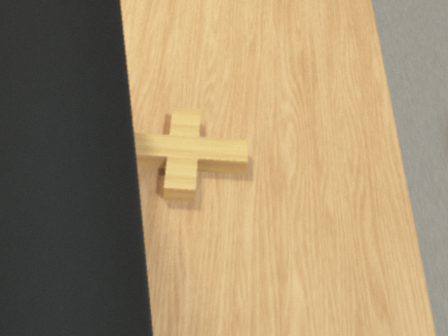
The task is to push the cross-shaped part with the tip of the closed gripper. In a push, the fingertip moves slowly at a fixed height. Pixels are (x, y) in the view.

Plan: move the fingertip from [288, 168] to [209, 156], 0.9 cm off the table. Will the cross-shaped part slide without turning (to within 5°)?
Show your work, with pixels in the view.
In the view, it goes mostly left.
The center of mass is at [183, 152].
The push's line passes through the center of mass.
Pushing left, through the center of mass, slides it with almost no turn.
Answer: Yes.
